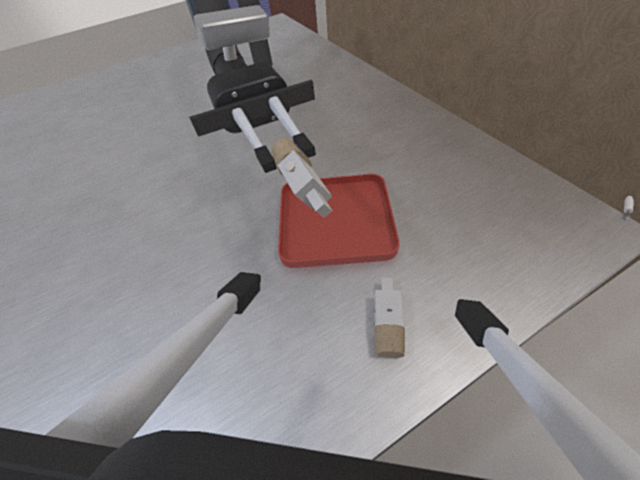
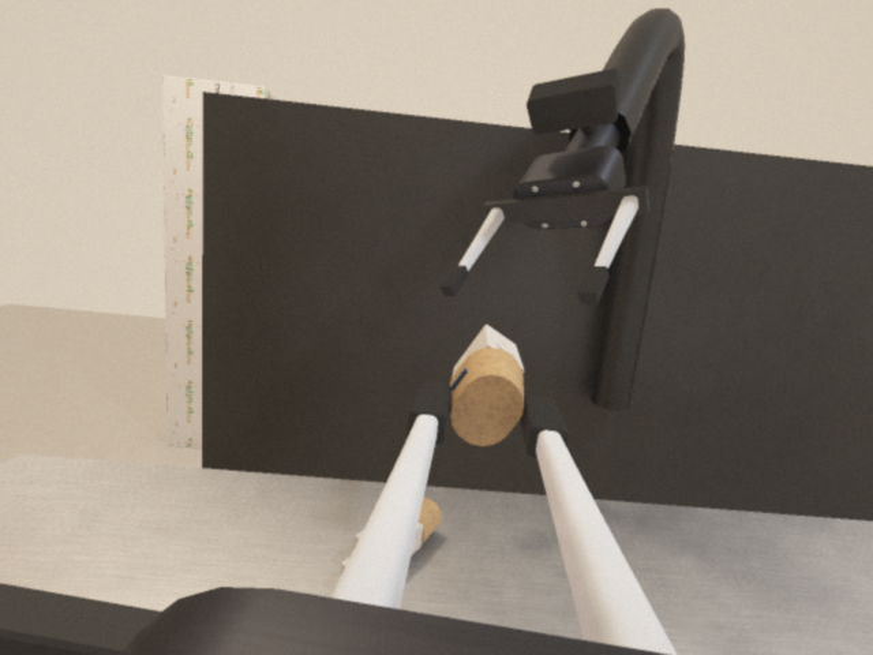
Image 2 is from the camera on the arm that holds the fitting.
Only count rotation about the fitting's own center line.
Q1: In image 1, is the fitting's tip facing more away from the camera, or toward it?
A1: toward
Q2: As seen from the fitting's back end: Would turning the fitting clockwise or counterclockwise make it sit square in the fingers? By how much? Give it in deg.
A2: counterclockwise, 29 degrees
